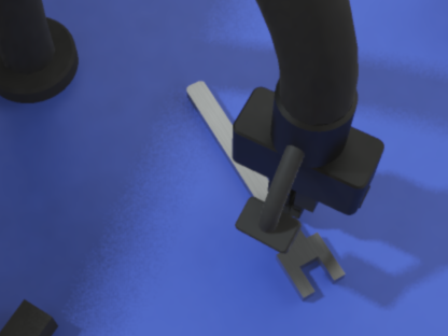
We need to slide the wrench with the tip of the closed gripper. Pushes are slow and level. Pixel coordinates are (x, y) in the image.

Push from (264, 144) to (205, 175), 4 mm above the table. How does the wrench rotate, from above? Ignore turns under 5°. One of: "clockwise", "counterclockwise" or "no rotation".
counterclockwise
